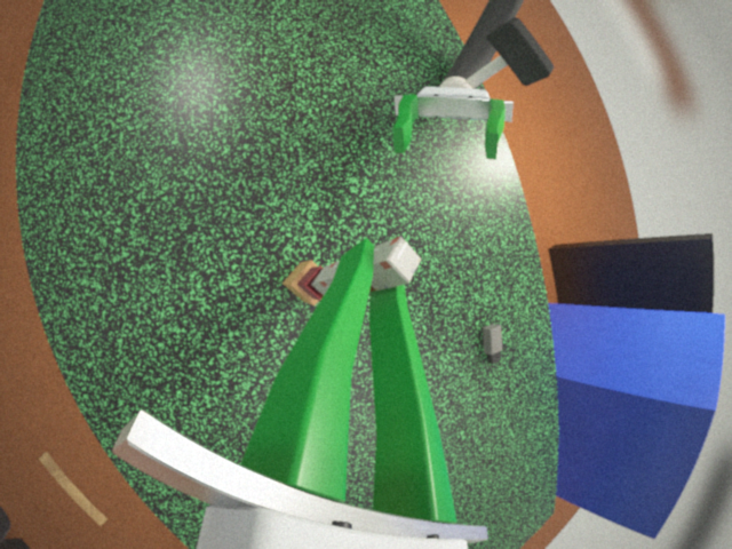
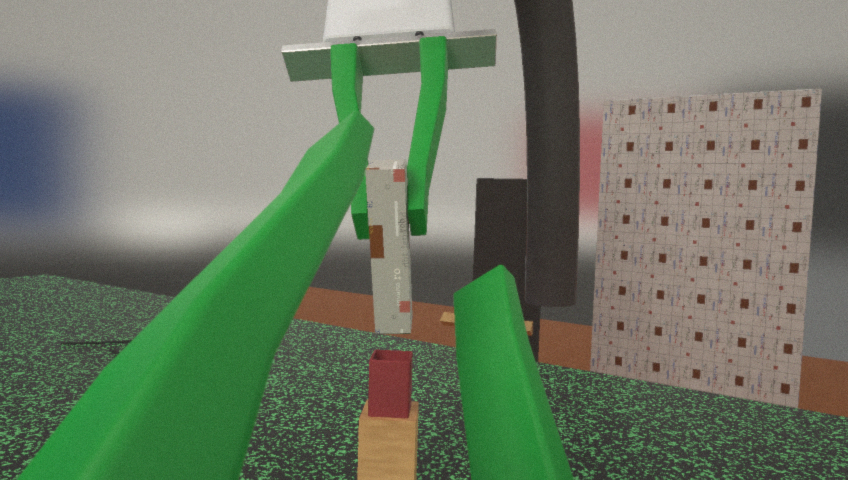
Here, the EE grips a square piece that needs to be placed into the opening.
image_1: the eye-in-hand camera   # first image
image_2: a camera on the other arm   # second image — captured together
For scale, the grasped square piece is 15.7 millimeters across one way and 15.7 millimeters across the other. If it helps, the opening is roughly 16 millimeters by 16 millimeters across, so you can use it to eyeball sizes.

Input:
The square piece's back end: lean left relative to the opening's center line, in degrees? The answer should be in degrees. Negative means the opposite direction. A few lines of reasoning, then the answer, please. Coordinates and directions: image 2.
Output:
Tip at (394, 326)
50 mm back along its center line: (389, 222)
If it were straight, that would be at (397, 217)
The difference has a component of 8.0 px left
At about 2.28 px/mm, that's 8.0 / 2.28 = 3.5 mm
Its back end leans asin(3.5 / 50) = 4° that way, so its tip points right
Answer: +4

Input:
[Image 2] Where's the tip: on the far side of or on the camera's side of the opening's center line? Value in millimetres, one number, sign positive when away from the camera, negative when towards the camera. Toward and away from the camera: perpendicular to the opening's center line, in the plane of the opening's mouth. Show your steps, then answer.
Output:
Image 2: tip at (394, 326), opening at (391, 355)
Image 1: tip at (326, 283), opening at (321, 283)
Let g be the gap along the axis, d the offset away from image 2's camera, and s the offset to the right in image 2
s ≈ 0.9 mm
In image 2 it looks 12.8 mm out along the axis: 0.96 g + 0.27 d = 12.8
In image 1 it looks -0.6 mm across the axis (down is positive): 0.86 d - 0.5 s = -0.6
Solving: g = 13.4 mm, d = -0.2 mm
Answer: -0.2

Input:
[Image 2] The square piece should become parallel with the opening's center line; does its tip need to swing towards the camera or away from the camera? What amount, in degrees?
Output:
Towards, 15°
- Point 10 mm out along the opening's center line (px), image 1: (325, 284)
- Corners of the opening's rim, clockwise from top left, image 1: (320, 267), (337, 282), (322, 300), (305, 285)
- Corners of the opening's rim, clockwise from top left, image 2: (376, 350), (410, 351), (407, 361), (372, 359)
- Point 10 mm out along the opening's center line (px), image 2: (392, 333)
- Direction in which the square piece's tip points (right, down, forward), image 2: [0.03, 0.95, 0.32]
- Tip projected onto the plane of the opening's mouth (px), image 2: (393, 355)
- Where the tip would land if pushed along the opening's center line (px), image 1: (320, 282)
